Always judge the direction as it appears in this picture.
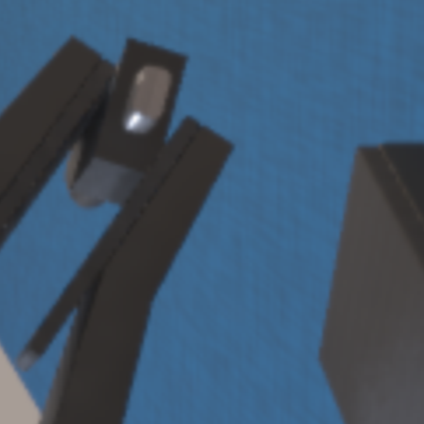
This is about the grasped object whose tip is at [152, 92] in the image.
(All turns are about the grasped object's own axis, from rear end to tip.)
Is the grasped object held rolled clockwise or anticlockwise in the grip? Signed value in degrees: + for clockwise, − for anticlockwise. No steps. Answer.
-19
